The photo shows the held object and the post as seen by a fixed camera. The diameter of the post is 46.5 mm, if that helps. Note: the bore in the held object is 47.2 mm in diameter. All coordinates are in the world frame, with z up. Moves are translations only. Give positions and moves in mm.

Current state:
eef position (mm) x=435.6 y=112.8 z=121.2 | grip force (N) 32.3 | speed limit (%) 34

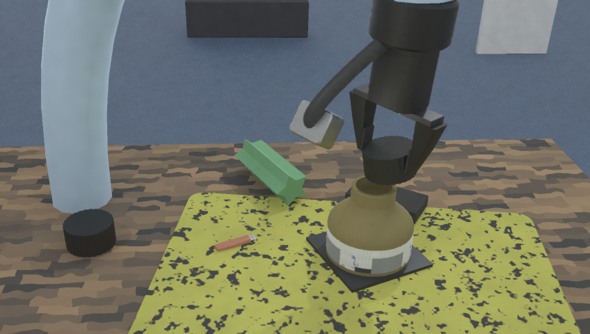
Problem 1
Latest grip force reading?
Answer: 32.3 N
